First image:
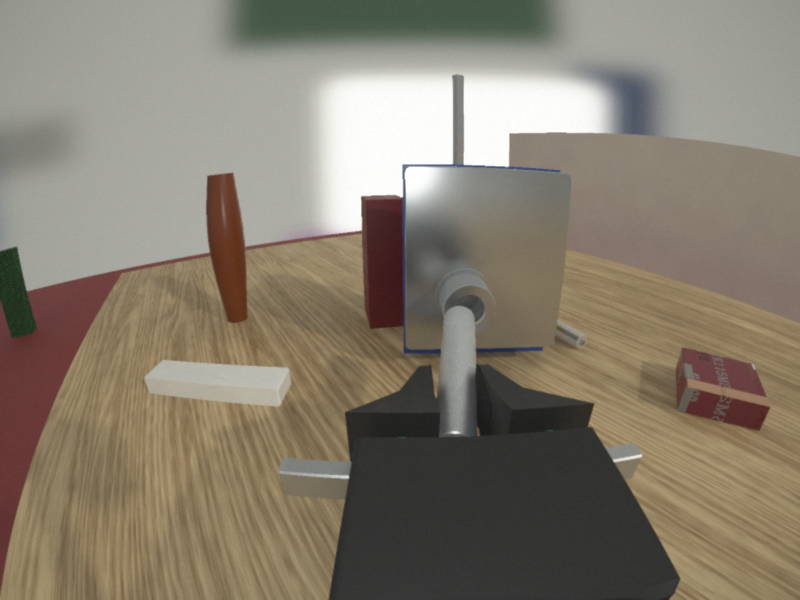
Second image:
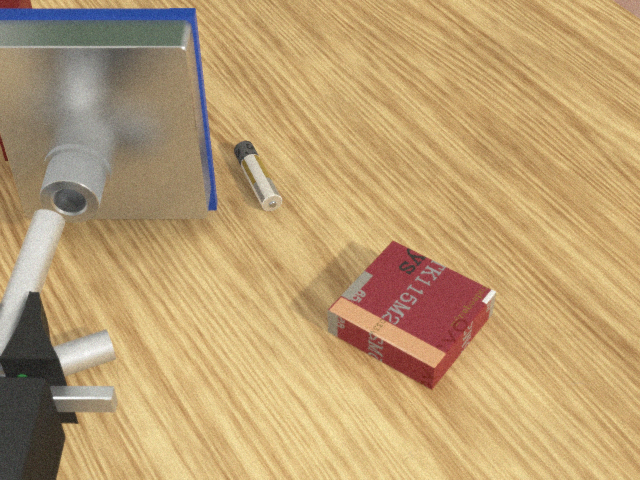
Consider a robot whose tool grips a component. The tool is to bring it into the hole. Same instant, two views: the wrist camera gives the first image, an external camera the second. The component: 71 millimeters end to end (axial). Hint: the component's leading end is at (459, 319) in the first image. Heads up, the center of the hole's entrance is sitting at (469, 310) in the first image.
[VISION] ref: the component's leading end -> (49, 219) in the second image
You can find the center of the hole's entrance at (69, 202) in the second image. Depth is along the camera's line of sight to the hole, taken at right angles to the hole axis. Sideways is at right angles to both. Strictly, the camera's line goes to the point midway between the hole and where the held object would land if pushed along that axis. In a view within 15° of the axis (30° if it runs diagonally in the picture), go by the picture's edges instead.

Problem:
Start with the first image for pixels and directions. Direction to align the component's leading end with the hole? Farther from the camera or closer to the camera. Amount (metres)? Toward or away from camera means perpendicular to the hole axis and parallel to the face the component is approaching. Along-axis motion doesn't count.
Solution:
0.003 m farther
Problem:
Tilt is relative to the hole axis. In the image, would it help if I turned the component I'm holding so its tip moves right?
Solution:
No
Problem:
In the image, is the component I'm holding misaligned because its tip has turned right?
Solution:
Yes
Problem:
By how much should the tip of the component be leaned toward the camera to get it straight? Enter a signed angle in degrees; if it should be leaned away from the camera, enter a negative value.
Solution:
-6°
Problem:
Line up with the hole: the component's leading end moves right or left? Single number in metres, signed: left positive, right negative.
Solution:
-0.006
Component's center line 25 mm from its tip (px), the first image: (458, 353)
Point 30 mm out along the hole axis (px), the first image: (481, 338)
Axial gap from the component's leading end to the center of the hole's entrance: 0.010 m
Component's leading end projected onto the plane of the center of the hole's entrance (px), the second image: (54, 202)
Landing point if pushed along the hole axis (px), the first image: (456, 310)
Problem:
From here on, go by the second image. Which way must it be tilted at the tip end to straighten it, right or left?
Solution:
left
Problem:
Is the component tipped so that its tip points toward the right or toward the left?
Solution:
Its tip points toward the right.
